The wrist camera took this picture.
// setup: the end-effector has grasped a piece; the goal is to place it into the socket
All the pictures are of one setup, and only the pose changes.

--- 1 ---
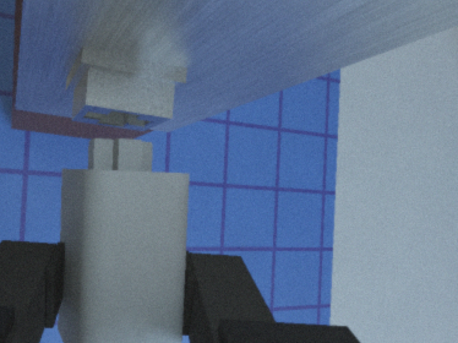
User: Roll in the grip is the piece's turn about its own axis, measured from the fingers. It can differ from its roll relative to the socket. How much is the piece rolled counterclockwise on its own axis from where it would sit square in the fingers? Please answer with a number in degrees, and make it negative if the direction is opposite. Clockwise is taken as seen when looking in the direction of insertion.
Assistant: -19
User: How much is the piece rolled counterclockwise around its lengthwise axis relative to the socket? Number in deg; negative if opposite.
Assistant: -2
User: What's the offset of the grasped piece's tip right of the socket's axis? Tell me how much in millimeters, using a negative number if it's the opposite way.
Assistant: 1.0
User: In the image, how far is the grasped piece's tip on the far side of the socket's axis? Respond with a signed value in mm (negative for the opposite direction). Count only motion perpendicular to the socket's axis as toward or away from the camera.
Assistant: -2.9
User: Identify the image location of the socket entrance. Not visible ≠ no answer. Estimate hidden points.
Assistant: (118, 119)
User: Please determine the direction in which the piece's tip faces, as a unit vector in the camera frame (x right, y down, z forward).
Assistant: [0.04, -1.00, -0.05]

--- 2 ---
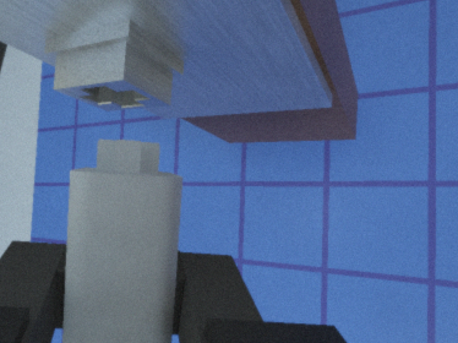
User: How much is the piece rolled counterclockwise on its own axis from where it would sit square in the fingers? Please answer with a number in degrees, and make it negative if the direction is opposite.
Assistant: 0
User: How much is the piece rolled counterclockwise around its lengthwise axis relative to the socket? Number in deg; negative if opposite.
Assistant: -35
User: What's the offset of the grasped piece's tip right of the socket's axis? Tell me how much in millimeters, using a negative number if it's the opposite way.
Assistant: 4.6
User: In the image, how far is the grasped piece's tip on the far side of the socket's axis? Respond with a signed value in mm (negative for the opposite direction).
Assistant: -1.9
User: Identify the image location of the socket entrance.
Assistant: (113, 97)
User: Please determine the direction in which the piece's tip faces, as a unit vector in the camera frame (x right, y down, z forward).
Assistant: [0.06, -0.99, -0.08]

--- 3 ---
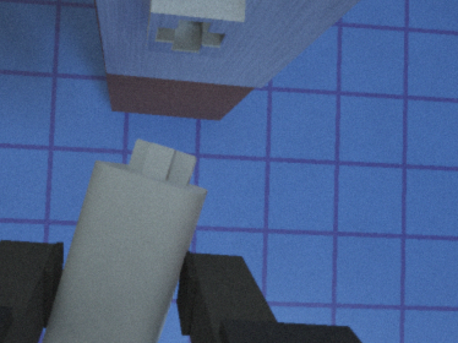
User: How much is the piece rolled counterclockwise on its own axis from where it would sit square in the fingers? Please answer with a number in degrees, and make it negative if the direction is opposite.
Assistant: 15
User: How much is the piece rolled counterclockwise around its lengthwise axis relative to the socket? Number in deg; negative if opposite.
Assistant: 14
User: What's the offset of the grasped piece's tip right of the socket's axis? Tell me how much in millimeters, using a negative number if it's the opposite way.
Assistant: -3.6
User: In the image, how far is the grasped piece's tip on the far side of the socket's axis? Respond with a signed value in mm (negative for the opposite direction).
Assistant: 0.0
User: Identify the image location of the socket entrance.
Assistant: (190, 37)
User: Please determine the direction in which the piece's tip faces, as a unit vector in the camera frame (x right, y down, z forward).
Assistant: [0.30, -0.95, -0.09]

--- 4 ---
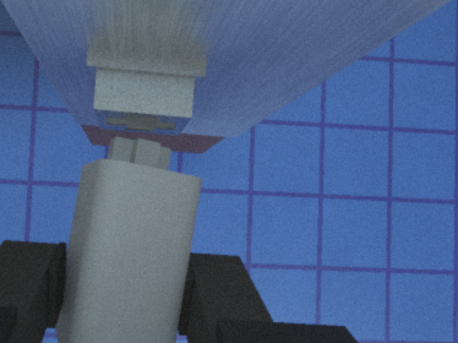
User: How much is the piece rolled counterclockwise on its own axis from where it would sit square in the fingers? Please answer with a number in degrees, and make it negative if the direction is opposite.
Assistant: -15
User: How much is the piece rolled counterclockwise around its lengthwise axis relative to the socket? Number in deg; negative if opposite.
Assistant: -15
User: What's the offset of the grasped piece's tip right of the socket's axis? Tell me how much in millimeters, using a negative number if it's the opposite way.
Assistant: 0.3
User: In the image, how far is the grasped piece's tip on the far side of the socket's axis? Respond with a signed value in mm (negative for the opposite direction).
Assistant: 7.2
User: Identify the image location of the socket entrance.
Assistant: (141, 123)
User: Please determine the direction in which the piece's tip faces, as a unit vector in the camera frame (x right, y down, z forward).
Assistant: [0.17, -0.98, 0.05]

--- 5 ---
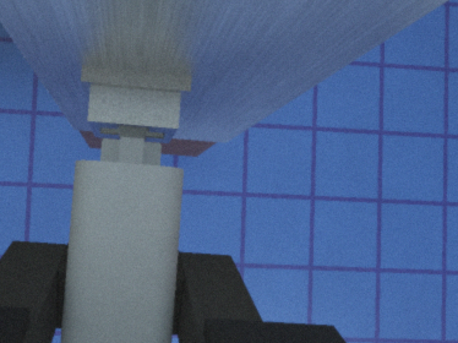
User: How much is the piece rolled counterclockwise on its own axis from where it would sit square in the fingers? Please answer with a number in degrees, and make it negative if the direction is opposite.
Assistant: 0
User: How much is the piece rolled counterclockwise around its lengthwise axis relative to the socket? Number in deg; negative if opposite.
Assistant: 0
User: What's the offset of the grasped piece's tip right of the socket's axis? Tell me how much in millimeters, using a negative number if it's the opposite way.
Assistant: 0.0
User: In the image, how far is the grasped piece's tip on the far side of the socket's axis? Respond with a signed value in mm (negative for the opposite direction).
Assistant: 0.0
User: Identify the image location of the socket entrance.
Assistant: (132, 133)
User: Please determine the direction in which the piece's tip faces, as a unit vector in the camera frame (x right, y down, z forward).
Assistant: [0.07, -1.00, 0.04]

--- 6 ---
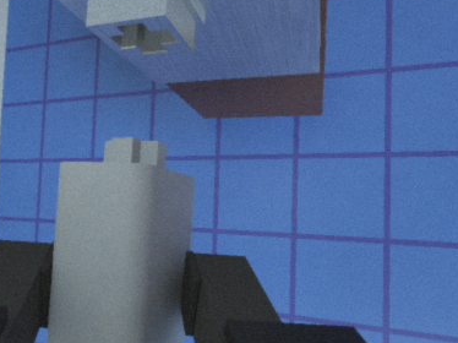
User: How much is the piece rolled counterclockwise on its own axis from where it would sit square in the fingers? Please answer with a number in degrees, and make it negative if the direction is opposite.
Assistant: 27
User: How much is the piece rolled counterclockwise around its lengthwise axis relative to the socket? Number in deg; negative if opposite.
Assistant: 0
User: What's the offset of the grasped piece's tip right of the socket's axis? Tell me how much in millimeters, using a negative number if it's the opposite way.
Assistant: 0.2
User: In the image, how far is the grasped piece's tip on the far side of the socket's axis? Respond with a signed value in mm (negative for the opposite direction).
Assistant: 0.6
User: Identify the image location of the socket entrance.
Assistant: (142, 40)
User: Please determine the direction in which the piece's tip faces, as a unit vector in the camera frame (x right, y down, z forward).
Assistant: [0.06, -1.00, 0.04]
